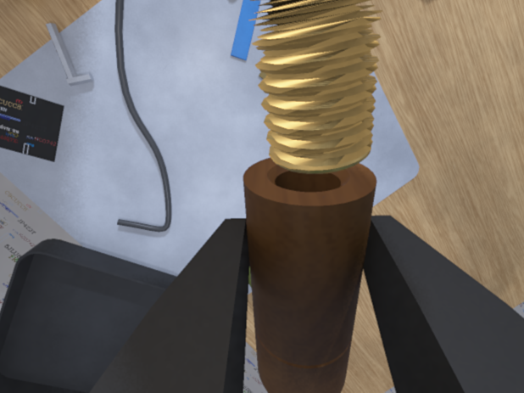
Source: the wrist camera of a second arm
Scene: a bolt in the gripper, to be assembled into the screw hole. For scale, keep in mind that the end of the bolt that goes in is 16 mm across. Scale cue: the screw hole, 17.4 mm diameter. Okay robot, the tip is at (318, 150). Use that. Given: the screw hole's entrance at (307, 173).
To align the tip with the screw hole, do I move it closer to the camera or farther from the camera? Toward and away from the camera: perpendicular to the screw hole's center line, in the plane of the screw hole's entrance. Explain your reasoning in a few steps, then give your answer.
Tip at (318, 150), screw hole at (307, 173)
Gap along the axis ≈ 14.7 mm
Pushed straight in, it lands at (314, 228)
Its miss has a component of 52.0 px closer to the camera
Scale that way ≈ 2.07 px/mm
Offset = 52.0 / 2.07 = 25.1 mm
Final answer: Farther

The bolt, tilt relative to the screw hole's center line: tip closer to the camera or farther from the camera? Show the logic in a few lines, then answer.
Tip at (318, 150)
10 mm back along its center line: (316, 84)
If it were straight, that would be at (322, 81)
The difference has a component of 1.0 px closer to the camera
At about 0.68 px/mm, that's 1.0 / 0.68 = 1.5 mm
Its tail end leans asin(1.5 / 10) = 9° that way, so its tip points farther from the camera
Final answer: Farther

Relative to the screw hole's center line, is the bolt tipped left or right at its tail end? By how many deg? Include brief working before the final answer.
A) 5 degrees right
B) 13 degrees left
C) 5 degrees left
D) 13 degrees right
Tip at (318, 150)
10 mm back along its center line: (316, 84)
If it were straight, that would be at (322, 81)
The difference has a component of 6.3 px left
At about 7.33 px/mm, that's 6.3 / 7.33 = 0.9 mm
Its tail end leans asin(0.9 / 10) = 5° that way, so its tip points right
Final answer: C
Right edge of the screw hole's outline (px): (341, 175)
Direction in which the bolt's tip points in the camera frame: [0.15, 0.82, 0.55]
